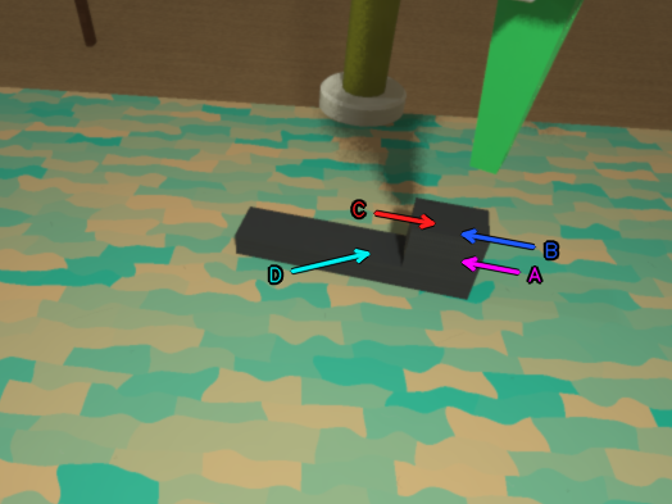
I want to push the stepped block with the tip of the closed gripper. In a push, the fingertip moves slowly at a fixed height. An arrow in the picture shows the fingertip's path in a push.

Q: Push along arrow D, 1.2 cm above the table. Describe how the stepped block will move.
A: It slides, and turns clockwise by about 20° (seen from above).
